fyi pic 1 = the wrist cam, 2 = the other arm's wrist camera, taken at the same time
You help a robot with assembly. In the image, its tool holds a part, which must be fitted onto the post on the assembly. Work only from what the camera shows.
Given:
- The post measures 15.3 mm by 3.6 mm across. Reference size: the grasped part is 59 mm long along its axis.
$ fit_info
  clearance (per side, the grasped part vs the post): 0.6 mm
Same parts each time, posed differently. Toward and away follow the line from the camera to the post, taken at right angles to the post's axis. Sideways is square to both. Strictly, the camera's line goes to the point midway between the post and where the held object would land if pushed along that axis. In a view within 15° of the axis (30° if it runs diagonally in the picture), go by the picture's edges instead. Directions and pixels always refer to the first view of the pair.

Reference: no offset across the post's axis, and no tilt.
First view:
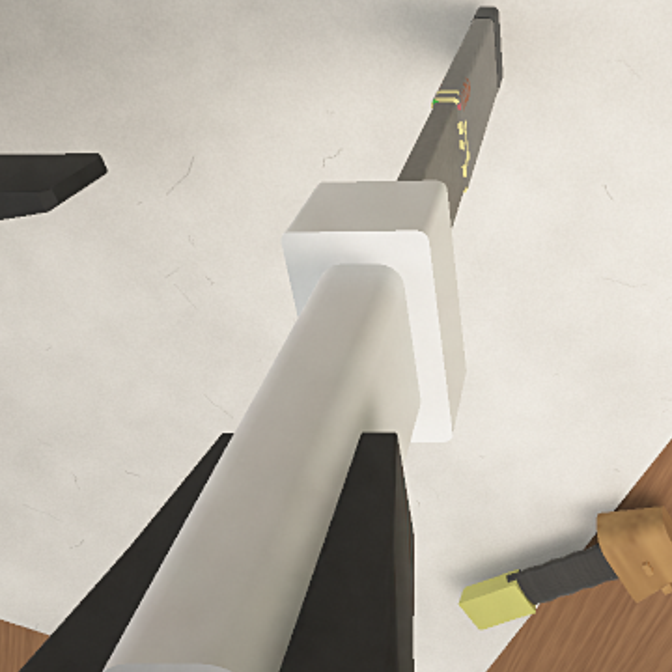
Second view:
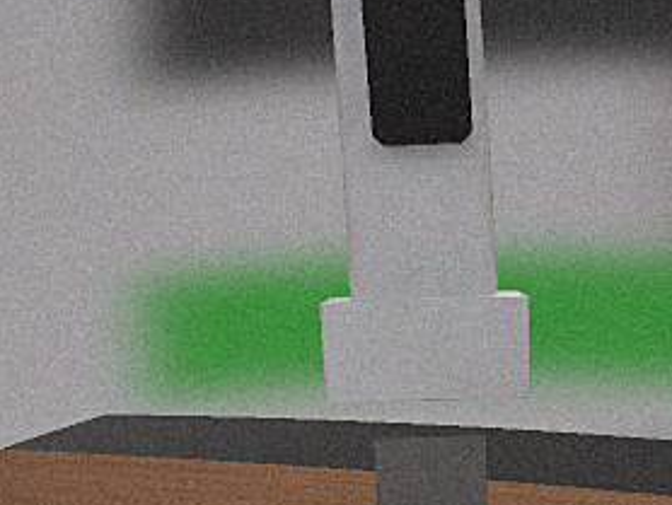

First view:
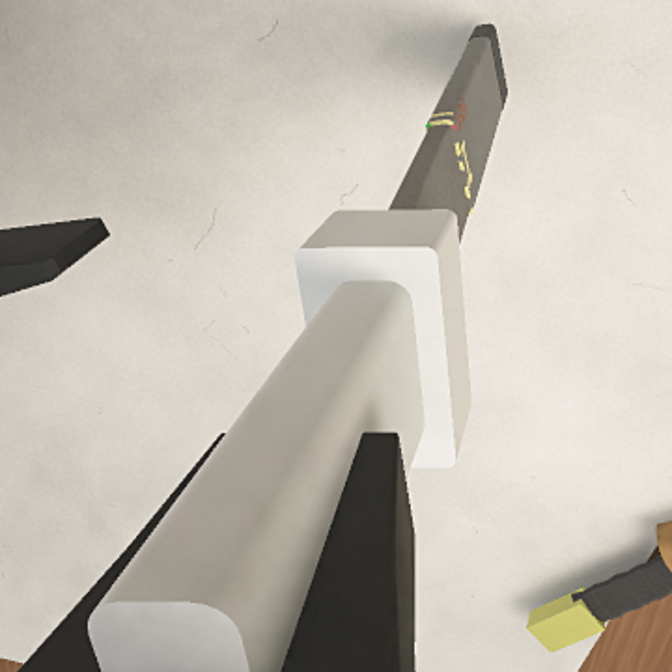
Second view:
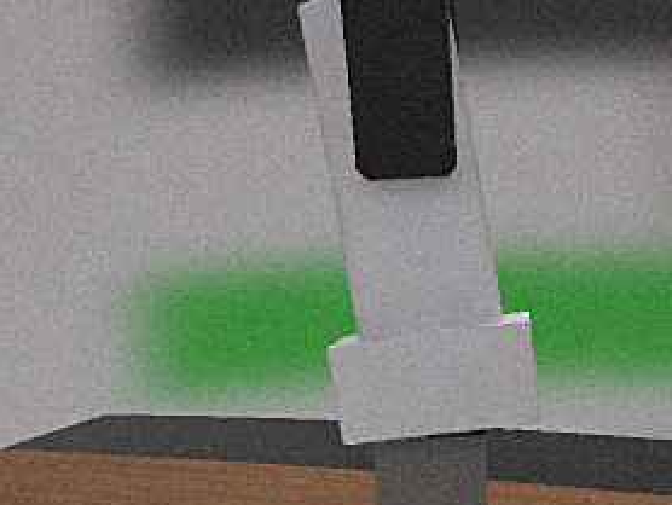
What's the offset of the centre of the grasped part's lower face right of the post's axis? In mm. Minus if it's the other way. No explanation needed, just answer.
+1.1
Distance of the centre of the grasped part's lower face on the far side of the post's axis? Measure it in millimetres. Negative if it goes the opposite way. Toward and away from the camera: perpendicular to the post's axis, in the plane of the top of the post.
+2.0
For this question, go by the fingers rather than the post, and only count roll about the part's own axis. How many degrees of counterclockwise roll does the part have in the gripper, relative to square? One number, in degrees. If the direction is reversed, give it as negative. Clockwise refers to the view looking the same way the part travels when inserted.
0
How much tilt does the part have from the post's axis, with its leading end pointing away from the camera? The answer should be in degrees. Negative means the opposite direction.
+6
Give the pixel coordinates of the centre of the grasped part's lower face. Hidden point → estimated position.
[404, 314]
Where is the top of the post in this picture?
[403, 291]
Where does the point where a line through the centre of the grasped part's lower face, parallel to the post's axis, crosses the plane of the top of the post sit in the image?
[407, 307]
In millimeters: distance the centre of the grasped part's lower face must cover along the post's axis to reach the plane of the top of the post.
1.7 mm

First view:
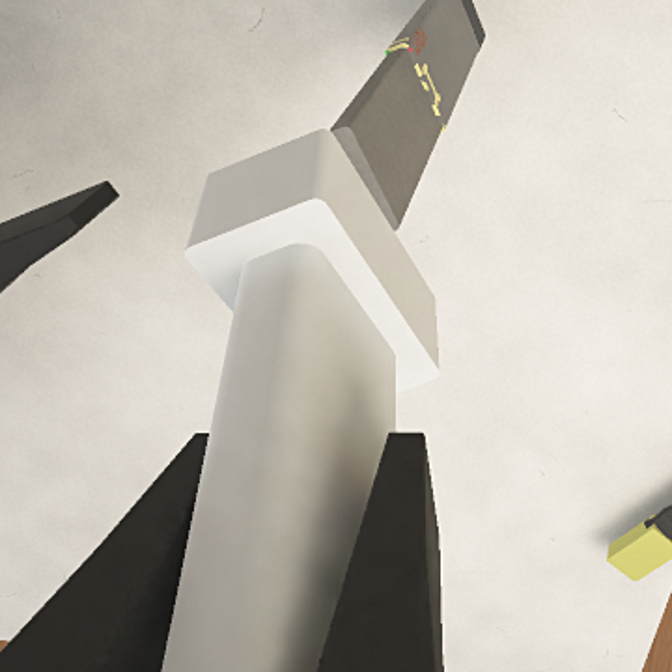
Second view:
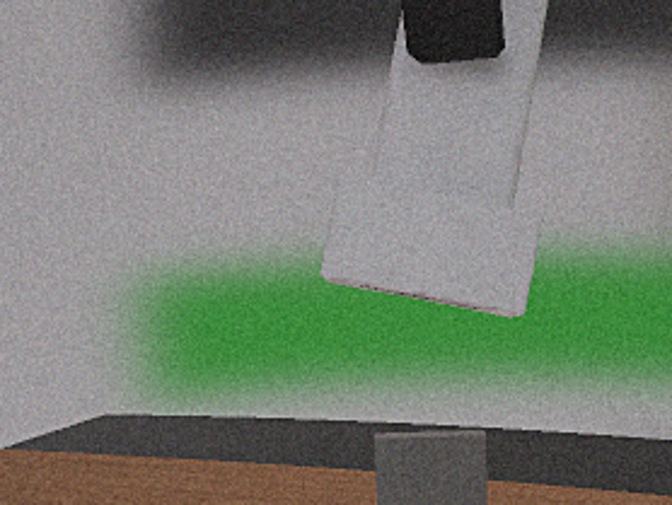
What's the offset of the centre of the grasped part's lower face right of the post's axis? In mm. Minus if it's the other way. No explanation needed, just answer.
+0.1
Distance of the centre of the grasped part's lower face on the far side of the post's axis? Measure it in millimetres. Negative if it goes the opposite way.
-0.6
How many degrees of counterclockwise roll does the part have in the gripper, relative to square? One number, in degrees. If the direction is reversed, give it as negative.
+17
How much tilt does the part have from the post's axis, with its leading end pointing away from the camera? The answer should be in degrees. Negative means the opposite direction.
-3
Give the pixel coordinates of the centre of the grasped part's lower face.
[329, 243]
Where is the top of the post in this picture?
[363, 182]
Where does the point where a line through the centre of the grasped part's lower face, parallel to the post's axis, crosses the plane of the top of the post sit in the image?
[366, 179]
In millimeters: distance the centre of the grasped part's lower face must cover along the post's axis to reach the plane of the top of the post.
18.7 mm
